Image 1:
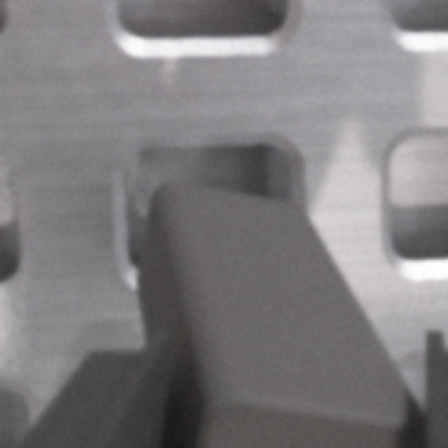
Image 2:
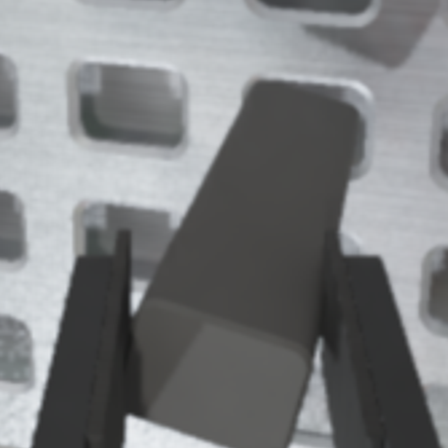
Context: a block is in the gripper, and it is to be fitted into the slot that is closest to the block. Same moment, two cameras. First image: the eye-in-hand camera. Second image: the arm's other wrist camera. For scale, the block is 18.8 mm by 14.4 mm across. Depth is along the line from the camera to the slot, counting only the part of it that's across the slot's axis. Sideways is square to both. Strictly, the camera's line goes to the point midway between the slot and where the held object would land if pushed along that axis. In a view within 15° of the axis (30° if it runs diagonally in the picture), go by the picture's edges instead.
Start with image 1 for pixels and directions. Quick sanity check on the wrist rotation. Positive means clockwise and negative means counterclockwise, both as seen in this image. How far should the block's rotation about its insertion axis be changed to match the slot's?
-13°
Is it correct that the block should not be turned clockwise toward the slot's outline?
Yes
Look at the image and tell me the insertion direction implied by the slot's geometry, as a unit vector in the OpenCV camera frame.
[-0.26, -0.24, 0.93]
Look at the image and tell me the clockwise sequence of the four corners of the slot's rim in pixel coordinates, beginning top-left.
(124, 150), (292, 144), (294, 272), (129, 281)
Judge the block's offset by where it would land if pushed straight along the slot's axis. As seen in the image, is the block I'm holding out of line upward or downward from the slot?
downward
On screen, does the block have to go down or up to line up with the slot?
Up
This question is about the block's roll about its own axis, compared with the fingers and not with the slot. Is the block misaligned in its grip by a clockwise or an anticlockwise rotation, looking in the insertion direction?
Clockwise
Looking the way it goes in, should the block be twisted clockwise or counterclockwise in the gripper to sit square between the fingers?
It should be twisted counterclockwise in the gripper.
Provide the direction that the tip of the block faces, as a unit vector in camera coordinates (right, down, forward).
[-0.20, -0.30, 0.93]
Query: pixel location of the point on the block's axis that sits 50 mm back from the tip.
(273, 391)
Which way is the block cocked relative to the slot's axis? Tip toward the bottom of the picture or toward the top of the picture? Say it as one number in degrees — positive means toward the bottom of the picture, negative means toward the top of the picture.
-3
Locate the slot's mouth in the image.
(211, 212)
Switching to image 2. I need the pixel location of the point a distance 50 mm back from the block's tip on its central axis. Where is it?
(249, 270)
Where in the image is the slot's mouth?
(306, 127)
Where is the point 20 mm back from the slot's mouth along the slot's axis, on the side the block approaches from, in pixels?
(284, 177)
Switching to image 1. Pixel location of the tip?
(222, 251)
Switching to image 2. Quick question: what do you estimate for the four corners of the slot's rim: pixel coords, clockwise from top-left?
(250, 79), (367, 90), (362, 175), (249, 162)
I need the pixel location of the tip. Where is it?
(298, 129)
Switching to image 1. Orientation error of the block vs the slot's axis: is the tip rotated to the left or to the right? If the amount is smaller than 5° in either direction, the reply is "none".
none
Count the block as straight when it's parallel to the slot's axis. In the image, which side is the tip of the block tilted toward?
Right
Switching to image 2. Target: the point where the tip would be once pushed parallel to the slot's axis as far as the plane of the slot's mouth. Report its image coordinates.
(306, 111)
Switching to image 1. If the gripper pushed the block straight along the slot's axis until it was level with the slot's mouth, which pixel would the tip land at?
(212, 237)
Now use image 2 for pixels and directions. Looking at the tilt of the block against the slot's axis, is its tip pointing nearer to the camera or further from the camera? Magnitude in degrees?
Further, 4°
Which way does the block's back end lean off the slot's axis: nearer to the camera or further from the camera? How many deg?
Nearer, 4°
